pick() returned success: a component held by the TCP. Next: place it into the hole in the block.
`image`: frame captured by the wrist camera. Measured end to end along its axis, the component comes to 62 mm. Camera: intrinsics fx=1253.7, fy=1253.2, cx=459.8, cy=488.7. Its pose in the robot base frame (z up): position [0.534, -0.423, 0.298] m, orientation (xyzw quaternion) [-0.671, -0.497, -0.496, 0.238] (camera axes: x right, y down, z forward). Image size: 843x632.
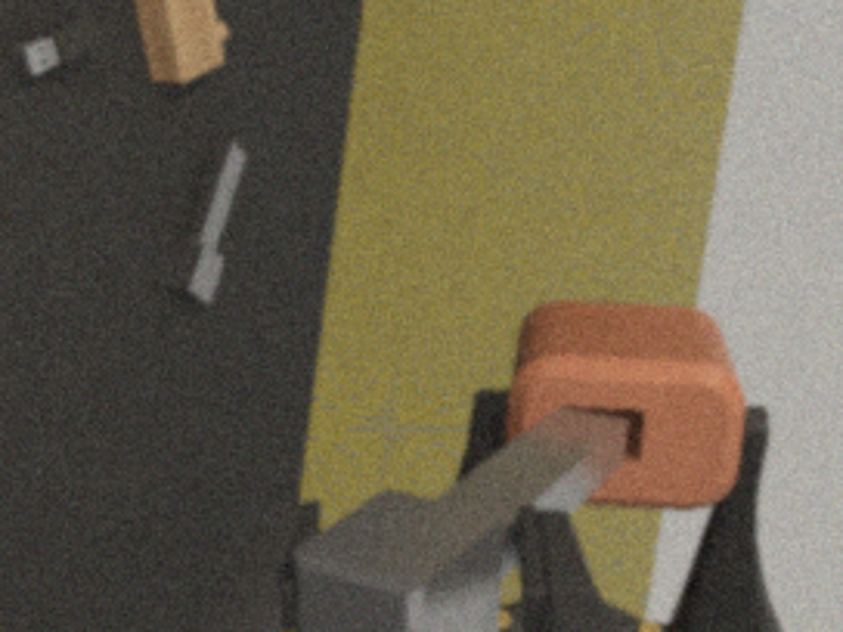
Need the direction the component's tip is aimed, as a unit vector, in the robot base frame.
[0.04, 1.00, 0.03]

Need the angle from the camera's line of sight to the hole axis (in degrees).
22 deg

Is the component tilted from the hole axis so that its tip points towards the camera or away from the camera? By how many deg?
away, 3 deg

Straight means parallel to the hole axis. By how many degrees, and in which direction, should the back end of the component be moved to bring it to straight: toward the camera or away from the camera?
3°, away from the camera

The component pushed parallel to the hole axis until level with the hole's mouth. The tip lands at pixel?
(591, 427)

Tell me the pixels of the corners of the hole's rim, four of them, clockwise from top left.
(561, 405), (645, 410), (640, 461), (558, 457)

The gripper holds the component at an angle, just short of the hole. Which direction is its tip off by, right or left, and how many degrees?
Right, 22 degrees

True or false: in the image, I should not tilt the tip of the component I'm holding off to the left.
False

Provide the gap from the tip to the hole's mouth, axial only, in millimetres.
2.2 mm

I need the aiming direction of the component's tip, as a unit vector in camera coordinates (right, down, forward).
[0.45, -0.35, 0.82]

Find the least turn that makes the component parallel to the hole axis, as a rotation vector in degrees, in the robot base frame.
[-22, 1, 1]

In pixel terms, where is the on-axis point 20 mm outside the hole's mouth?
(604, 495)

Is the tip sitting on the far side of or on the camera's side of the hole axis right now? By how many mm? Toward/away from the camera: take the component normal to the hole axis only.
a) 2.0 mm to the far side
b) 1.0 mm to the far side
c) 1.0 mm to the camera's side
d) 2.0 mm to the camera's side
c

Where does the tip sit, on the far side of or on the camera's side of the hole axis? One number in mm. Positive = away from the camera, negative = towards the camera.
-1.0

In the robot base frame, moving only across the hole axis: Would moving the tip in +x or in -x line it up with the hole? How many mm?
+x, 0.9 mm

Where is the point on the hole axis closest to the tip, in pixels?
(601, 440)

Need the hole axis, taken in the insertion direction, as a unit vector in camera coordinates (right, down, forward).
[0.08, -0.42, 0.91]

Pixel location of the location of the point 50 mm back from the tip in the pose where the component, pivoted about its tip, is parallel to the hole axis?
(597, 623)

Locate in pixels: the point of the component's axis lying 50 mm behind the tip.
(411, 586)

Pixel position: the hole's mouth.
(601, 433)

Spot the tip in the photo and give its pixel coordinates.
(592, 434)
